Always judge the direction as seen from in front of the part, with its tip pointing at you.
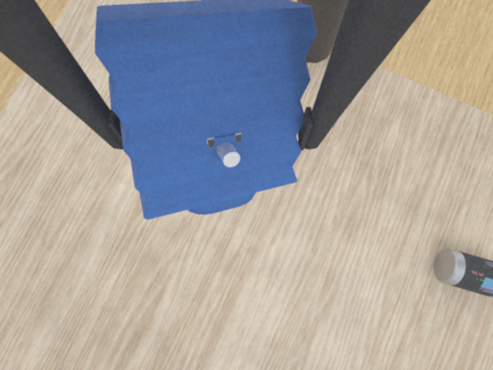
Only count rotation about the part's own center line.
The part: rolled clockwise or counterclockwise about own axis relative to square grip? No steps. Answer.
clockwise
